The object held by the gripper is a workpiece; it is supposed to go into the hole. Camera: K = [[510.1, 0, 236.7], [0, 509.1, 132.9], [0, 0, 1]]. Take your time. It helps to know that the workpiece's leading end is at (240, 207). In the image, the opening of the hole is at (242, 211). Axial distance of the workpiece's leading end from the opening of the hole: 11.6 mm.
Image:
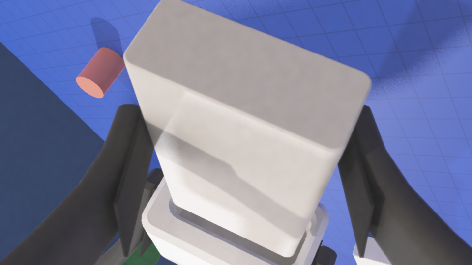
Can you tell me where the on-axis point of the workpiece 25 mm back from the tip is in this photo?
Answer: (241, 181)
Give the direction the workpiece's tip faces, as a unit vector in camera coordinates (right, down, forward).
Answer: [0.00, 0.43, 0.90]
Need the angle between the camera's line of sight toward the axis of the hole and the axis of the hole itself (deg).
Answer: 17°
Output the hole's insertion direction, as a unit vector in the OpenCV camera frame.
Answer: [0.00, 0.43, 0.90]
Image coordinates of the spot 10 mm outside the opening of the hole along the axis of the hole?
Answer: (242, 203)
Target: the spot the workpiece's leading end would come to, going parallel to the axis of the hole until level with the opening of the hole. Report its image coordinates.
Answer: (240, 216)
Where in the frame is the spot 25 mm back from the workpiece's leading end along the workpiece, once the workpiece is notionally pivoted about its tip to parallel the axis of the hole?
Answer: (241, 181)
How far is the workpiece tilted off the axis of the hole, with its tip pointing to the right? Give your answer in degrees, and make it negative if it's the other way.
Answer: -1
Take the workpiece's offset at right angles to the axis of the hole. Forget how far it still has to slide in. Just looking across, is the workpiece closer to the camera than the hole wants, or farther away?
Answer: closer
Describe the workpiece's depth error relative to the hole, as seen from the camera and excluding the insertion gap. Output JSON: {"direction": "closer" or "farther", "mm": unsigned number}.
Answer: {"direction": "closer", "mm": 1.9}
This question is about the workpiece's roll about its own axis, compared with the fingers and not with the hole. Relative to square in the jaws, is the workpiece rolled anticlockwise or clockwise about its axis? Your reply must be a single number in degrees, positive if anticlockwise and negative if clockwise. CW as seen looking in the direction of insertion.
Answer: -25
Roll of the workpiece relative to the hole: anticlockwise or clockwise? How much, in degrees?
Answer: 0°
